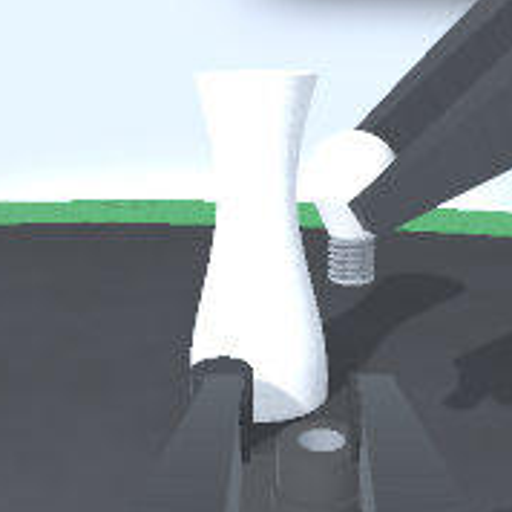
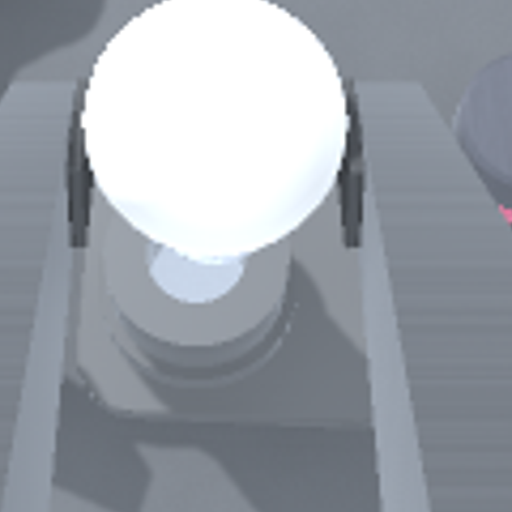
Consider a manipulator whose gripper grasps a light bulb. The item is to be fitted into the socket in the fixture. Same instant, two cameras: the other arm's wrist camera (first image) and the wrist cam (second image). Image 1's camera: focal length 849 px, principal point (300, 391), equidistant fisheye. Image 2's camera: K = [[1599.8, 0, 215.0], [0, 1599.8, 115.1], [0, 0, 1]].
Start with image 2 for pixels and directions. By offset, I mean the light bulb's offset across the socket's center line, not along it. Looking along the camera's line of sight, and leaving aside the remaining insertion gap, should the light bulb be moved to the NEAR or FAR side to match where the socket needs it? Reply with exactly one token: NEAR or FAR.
FAR

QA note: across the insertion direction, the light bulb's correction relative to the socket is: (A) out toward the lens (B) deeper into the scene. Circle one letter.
B

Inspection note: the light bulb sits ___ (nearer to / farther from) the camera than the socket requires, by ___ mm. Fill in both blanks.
Nearer to, 9.4 mm

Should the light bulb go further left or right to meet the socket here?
left

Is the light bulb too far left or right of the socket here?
right

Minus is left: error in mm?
2.7 mm
